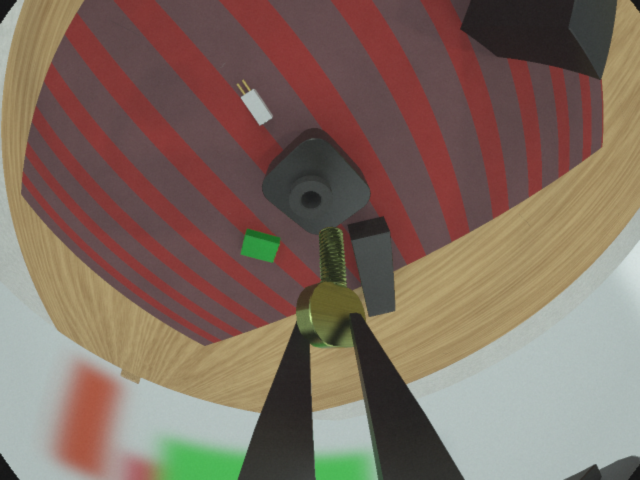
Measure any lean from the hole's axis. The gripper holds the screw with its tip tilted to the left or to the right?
The tip is tilted to the right.

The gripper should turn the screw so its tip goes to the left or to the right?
So the tip goes to the left.

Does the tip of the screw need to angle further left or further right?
Further left

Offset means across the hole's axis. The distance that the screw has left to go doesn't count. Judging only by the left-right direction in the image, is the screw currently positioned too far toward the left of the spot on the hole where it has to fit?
No

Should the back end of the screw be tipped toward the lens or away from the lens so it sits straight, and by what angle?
Toward the lens, 21°

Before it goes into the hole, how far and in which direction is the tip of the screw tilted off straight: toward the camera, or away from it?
21° toward the camera

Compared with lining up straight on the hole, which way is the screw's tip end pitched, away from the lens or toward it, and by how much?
Toward the lens, 21°

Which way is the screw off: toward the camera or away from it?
Toward the camera, 2 mm.

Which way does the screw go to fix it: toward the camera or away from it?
Away from the camera, 2 mm.
